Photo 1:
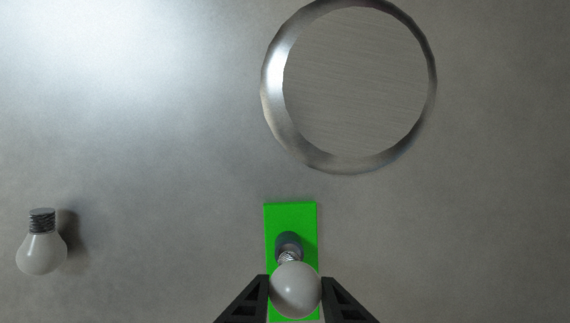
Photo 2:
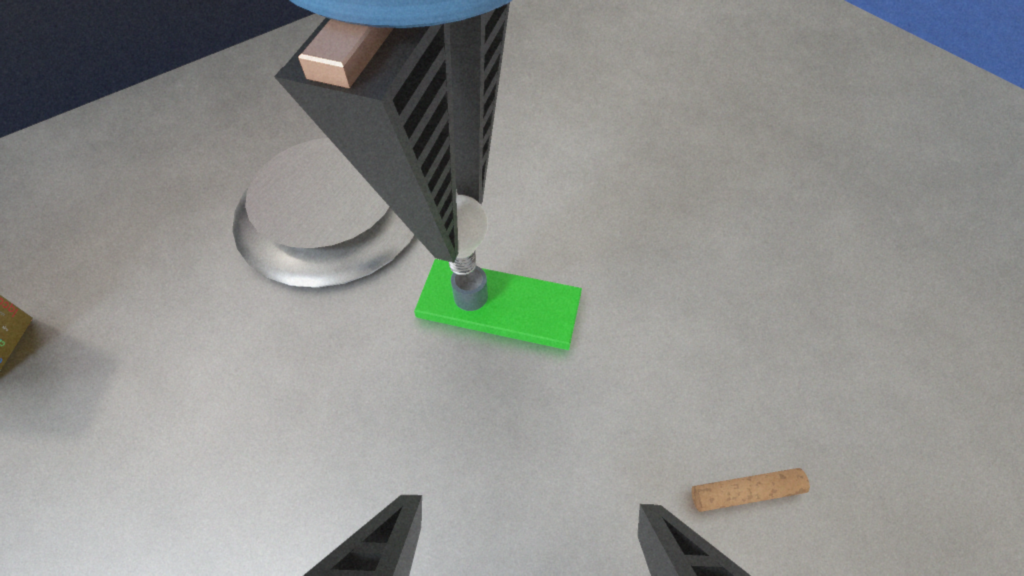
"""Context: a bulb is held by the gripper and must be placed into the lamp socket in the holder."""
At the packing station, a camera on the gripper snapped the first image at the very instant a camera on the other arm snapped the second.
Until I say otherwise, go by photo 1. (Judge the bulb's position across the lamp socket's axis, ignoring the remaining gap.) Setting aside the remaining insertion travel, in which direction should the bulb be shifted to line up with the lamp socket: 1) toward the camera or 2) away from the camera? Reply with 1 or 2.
2

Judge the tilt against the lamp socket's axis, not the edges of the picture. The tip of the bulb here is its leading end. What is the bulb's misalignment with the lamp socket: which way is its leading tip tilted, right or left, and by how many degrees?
Left, 3 degrees

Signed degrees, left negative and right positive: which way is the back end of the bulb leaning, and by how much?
+3°
